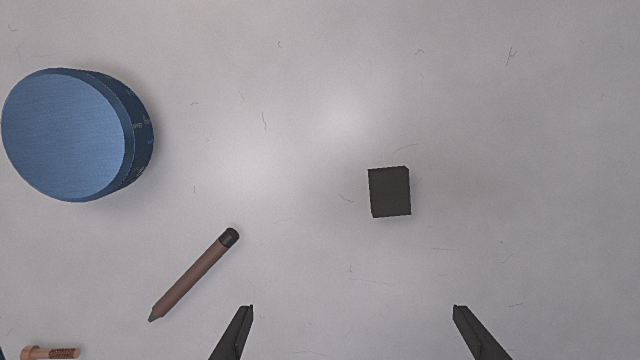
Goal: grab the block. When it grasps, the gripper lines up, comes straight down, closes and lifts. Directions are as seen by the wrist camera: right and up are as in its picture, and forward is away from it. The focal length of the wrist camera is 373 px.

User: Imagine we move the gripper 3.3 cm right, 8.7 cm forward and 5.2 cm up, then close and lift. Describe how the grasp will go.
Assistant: It's held firmly, and lifts cleanly.

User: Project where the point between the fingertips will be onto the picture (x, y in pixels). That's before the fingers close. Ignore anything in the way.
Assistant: (389, 193)

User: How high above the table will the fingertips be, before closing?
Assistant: 0.8 cm

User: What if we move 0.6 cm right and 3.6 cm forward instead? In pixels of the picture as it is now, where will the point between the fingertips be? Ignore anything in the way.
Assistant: (357, 289)

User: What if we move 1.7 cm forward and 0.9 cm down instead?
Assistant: (348, 318)
